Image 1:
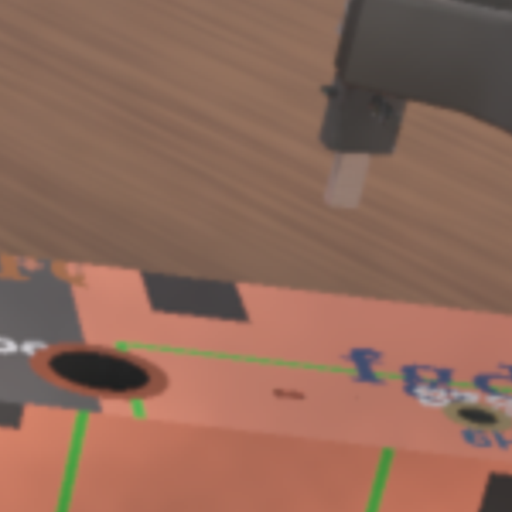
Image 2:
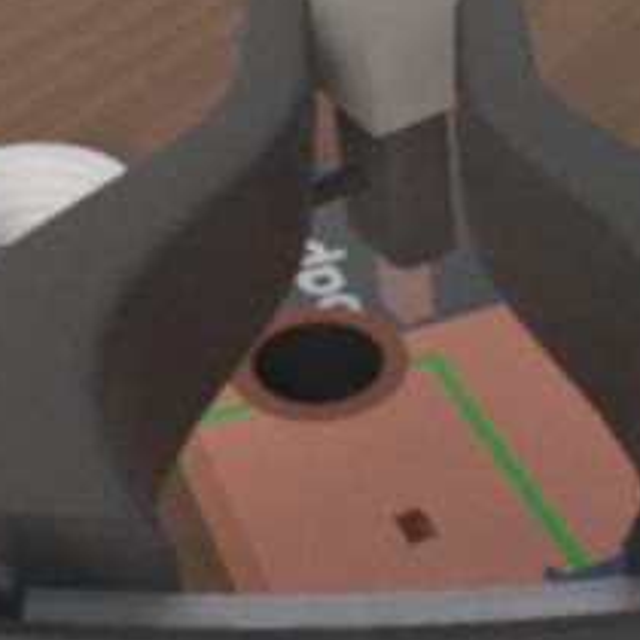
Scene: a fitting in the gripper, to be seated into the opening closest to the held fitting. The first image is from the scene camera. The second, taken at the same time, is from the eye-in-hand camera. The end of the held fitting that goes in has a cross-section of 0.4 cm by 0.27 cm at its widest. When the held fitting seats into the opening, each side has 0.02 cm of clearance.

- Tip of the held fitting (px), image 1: [340, 203]
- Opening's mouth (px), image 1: [288, 393]
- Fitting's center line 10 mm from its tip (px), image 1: [358, 134]
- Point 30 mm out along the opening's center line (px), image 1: [339, 192]
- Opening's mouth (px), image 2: [415, 525]
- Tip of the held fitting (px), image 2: [406, 308]
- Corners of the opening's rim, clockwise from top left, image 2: [392, 515], [421, 506], [439, 535], [409, 544]
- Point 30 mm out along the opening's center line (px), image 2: [407, 292]
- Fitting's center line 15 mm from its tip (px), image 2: [393, 168]
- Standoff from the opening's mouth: 29 mm
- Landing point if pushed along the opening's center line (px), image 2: [414, 528]
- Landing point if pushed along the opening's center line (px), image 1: [291, 394]
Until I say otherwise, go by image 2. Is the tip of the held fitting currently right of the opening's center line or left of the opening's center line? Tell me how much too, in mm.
0 mm
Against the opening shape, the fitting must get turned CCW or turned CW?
CW
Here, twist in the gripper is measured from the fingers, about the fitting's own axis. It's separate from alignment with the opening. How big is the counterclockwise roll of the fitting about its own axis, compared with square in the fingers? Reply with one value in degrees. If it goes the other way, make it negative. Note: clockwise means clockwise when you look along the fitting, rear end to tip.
30
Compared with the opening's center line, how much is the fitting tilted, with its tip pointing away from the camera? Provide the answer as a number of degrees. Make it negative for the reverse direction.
1
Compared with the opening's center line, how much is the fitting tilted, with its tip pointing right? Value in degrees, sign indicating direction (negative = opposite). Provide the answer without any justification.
2
